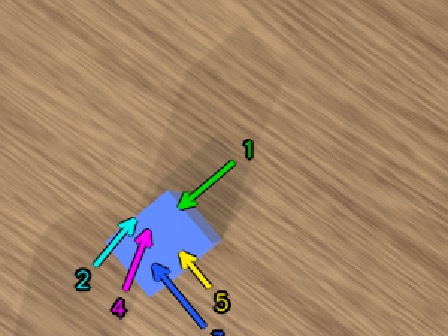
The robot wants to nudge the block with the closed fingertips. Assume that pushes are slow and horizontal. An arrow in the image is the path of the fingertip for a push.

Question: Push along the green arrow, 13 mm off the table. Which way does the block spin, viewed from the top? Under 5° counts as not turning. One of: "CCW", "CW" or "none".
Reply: CCW
